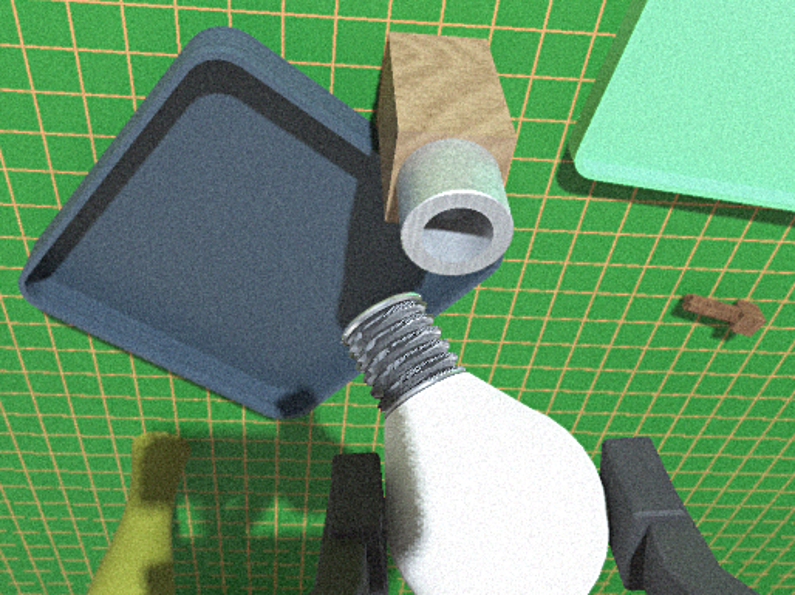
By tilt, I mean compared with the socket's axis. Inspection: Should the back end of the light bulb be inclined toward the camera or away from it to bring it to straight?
The back end should be inclined 26° toward the camera.

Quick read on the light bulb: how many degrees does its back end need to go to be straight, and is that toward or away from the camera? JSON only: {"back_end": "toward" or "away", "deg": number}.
{"back_end": "toward", "deg": 26}

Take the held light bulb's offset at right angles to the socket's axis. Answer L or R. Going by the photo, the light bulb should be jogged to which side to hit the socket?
R

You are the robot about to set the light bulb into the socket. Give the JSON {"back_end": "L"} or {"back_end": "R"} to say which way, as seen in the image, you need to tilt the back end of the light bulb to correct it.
{"back_end": "L"}

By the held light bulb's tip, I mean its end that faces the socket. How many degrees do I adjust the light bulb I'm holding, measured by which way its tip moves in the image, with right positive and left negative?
24°

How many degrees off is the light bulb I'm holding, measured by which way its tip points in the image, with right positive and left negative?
-24°

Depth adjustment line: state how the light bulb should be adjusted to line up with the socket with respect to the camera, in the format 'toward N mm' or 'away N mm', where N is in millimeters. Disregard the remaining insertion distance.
away 26 mm

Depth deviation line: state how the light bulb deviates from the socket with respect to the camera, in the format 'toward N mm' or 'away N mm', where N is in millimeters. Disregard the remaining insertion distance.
toward 26 mm
